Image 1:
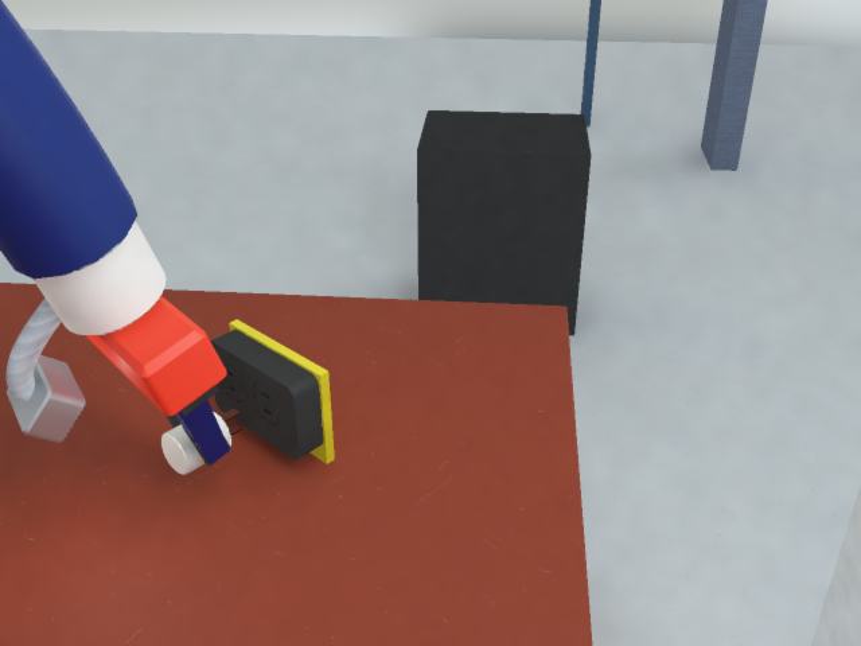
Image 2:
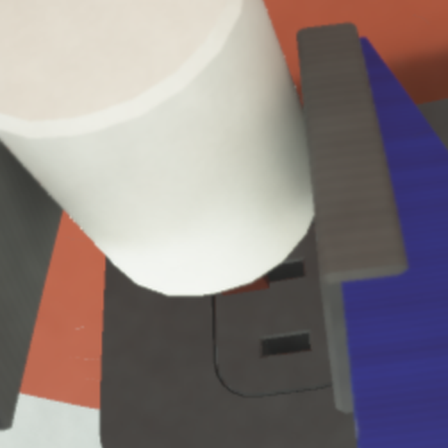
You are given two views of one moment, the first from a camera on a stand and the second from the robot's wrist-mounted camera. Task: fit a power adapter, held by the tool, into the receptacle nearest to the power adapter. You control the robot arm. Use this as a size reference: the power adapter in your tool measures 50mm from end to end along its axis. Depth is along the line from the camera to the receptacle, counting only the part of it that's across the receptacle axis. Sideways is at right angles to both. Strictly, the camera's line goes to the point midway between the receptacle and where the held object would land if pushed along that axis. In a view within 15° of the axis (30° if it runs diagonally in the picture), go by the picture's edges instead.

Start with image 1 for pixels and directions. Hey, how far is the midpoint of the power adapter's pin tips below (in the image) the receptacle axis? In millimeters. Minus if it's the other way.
0.0
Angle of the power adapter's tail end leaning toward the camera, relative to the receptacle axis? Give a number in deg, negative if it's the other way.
+1
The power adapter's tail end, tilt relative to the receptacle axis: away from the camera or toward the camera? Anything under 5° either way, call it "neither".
neither
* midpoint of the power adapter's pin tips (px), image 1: (238, 419)
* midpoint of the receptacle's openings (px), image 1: (266, 403)
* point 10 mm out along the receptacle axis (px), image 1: (254, 410)
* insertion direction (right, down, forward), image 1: [0.68, -0.38, 0.63]
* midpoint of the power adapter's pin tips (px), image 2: (244, 245)
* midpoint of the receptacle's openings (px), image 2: (282, 306)
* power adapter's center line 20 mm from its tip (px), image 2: (197, 169)
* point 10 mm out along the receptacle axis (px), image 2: (267, 281)
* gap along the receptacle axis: 22.7 mm
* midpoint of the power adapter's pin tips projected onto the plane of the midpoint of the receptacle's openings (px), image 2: (281, 307)
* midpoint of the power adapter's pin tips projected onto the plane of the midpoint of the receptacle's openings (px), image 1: (266, 403)
